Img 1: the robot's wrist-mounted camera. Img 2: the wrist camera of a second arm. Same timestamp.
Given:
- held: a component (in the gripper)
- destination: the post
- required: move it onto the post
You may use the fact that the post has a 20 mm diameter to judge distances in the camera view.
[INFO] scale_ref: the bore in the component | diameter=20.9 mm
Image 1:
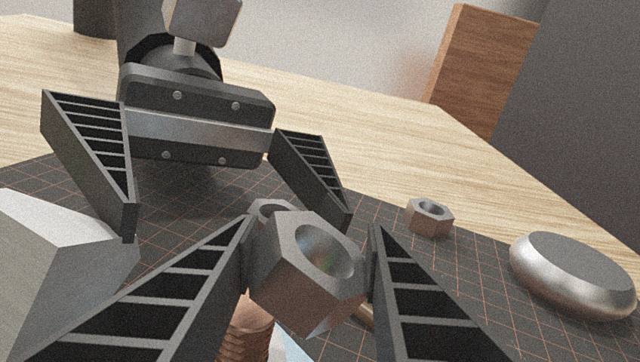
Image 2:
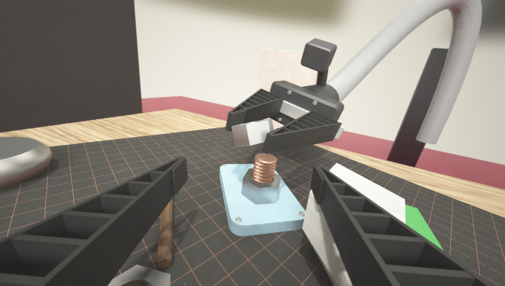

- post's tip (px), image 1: [247, 306]
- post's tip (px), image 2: [266, 157]
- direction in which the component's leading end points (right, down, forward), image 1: [-0.56, 0.74, 0.36]
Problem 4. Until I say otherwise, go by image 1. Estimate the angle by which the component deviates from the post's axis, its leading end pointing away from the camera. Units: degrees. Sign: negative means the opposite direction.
1
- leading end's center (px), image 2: [255, 141]
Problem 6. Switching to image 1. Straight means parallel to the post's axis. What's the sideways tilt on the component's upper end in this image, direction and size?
Right, 21°
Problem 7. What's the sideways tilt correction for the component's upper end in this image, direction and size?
Left, 21°
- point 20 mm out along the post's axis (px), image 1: [257, 255]
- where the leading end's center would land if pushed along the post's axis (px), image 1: [286, 315]
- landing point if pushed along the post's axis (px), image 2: [254, 152]
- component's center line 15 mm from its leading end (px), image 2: [252, 124]
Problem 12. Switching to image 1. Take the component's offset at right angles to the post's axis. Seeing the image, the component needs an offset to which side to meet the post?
The left
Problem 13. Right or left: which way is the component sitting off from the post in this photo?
right
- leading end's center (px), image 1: [293, 288]
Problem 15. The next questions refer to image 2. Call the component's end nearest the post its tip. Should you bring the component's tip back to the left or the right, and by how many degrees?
The left, 19°
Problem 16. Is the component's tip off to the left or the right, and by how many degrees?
The right, 19°
